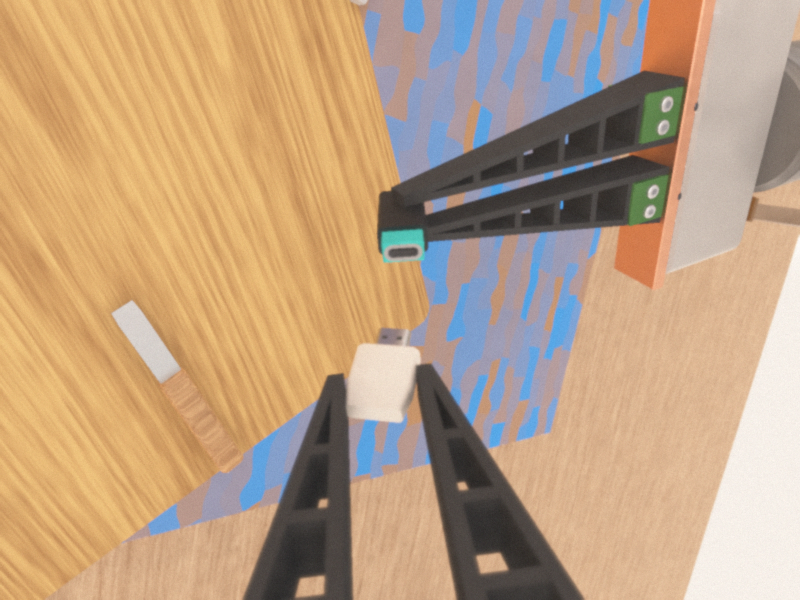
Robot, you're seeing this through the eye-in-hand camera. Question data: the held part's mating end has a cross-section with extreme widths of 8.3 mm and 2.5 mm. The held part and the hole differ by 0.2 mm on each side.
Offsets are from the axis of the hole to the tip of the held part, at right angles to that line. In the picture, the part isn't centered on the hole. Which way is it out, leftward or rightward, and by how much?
Leftward, 2.6 mm

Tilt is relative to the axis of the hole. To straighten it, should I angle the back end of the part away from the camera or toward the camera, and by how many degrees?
Toward the camera, 13 degrees

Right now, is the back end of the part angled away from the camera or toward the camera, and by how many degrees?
Away from the camera, 13 degrees

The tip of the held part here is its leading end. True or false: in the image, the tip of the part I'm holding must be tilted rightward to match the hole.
False

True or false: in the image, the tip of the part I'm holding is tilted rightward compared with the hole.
True

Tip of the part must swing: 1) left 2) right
1

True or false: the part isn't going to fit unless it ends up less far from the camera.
True

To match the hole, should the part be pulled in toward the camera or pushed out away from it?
Pulled in

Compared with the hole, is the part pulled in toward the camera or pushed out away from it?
Pushed out
